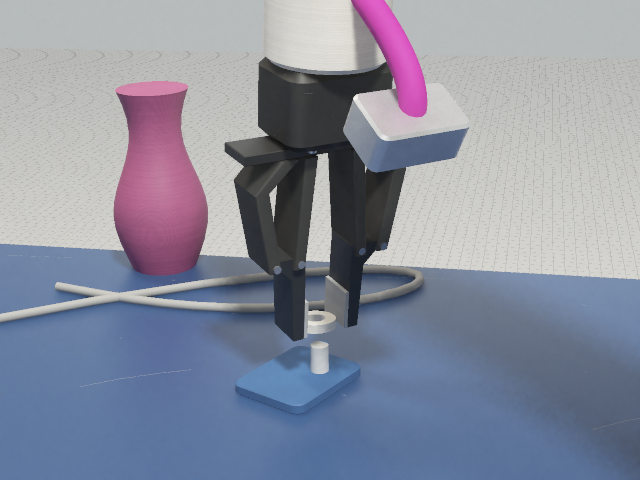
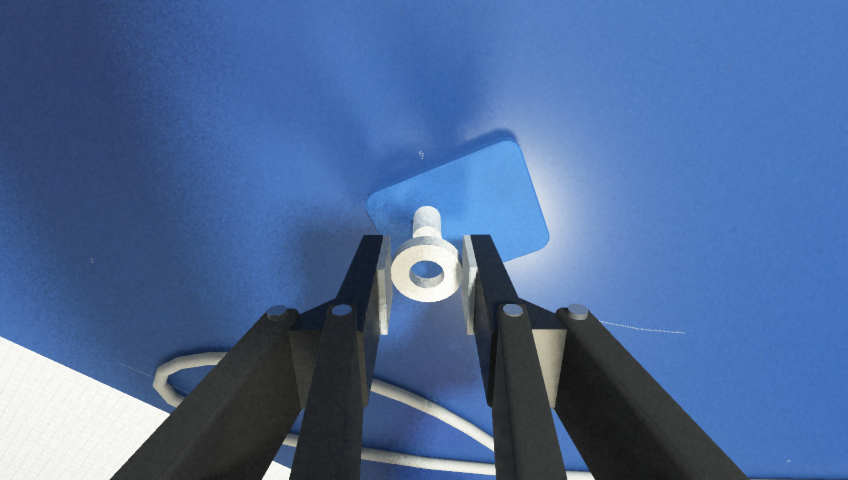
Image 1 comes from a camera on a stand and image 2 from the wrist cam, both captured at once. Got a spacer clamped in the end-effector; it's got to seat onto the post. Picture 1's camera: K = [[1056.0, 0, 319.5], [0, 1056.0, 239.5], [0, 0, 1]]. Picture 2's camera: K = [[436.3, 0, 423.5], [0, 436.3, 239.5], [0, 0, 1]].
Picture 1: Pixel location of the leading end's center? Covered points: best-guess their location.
[315, 326]
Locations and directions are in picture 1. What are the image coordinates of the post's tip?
[319, 344]
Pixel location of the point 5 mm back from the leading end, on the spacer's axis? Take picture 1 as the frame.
[314, 318]
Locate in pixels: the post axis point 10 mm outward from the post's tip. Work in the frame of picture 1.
[318, 329]
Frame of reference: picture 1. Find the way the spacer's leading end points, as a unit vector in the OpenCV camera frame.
[0.01, 0.96, 0.28]
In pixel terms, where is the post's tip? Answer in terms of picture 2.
[427, 239]
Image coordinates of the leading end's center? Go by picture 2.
[427, 264]
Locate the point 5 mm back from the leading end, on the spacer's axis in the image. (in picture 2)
[426, 273]
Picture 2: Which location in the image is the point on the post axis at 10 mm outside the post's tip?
[427, 253]
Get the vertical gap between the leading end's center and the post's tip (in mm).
10
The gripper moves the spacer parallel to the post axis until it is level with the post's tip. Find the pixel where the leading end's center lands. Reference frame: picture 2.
[427, 250]
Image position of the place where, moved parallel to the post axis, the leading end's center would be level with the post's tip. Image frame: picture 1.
[315, 341]
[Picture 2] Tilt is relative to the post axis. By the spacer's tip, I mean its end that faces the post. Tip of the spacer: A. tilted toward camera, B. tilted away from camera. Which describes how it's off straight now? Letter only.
A
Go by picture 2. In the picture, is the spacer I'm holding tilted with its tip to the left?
No
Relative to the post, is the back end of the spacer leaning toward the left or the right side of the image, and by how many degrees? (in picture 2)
Toward the left side, 2 degrees
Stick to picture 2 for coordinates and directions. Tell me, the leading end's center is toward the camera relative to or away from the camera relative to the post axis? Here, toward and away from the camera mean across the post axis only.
away
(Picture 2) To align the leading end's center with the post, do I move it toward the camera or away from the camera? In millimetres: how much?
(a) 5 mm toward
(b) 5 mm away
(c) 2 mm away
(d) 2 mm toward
a
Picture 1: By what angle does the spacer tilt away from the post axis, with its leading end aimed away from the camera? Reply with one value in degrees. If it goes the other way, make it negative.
-4
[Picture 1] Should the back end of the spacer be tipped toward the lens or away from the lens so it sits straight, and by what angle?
Toward the lens, 4°
